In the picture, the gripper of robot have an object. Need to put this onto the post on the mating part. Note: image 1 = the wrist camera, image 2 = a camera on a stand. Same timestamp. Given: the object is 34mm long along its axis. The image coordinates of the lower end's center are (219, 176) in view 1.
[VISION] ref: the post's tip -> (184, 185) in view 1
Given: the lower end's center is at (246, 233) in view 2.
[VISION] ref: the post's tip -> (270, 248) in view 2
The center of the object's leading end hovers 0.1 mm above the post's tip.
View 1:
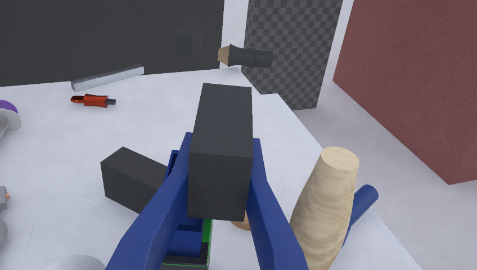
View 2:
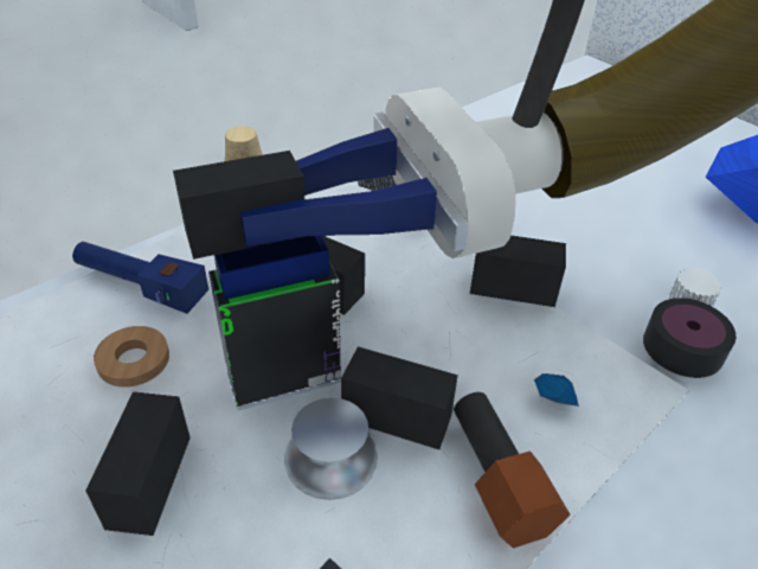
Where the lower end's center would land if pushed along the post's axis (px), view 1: (219, 176)
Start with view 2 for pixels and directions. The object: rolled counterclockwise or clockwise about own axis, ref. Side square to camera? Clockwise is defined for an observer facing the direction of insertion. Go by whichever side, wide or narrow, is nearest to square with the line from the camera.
Counterclockwise
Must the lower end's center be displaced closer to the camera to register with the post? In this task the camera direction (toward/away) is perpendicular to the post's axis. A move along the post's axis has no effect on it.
Yes
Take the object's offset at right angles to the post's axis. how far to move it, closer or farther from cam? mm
closer, 13.5 mm
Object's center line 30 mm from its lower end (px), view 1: (224, 123)
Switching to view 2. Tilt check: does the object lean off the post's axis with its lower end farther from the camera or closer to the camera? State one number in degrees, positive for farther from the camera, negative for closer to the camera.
0
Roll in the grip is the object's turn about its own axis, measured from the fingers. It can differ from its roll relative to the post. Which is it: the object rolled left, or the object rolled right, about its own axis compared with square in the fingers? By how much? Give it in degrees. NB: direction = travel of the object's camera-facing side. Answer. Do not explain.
0 deg
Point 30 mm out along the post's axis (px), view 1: (185, 131)
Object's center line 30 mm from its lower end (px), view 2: (239, 180)
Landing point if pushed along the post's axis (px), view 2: (246, 233)
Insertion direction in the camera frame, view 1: [-0.10, 0.82, 0.57]
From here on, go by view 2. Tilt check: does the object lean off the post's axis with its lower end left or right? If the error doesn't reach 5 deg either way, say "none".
none
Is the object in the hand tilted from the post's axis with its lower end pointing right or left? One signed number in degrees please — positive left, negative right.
0
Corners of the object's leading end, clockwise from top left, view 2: (185, 230), (294, 209), (307, 236), (193, 260)
